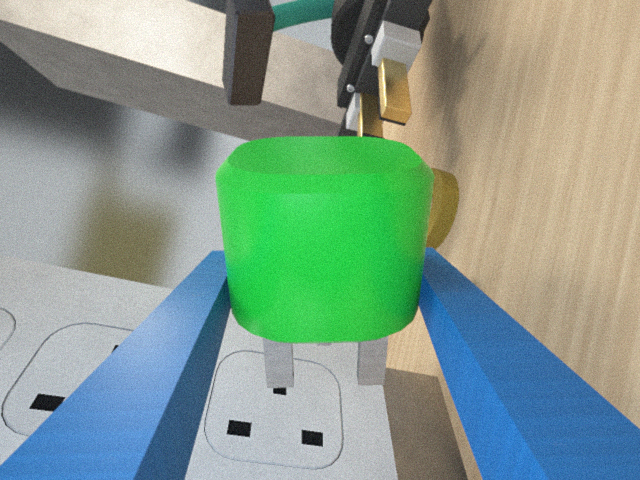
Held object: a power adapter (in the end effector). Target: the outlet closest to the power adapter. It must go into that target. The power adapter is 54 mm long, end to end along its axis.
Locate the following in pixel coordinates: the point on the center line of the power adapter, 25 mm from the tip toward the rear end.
(324, 274)
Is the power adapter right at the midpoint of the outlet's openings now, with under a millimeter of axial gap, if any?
No
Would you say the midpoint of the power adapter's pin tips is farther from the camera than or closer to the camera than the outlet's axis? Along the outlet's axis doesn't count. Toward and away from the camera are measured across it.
Closer
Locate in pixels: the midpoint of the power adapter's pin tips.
(324, 355)
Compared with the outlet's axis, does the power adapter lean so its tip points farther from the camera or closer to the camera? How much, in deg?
5° closer
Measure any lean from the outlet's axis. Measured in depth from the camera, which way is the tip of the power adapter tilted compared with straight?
Toward the camera
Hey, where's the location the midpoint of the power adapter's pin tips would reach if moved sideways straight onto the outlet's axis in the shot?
(305, 341)
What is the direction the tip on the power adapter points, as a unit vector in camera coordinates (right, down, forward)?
[0.00, 0.90, 0.43]
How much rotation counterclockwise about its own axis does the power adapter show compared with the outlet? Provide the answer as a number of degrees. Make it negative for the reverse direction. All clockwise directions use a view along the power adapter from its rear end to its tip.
-1
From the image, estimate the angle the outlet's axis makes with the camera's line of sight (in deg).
33
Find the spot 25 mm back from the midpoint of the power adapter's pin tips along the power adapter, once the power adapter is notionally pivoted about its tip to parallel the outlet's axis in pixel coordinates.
(356, 289)
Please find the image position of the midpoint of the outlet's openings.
(278, 403)
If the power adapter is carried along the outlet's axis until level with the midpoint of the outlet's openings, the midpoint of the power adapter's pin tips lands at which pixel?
(294, 416)
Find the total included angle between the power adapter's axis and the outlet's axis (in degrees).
20
